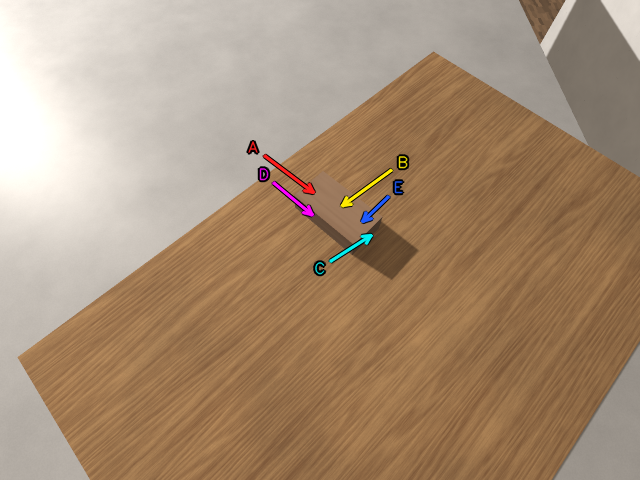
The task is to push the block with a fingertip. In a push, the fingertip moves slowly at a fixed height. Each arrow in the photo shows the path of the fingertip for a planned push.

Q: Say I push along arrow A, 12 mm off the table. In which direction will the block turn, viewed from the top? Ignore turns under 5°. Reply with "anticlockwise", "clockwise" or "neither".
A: neither
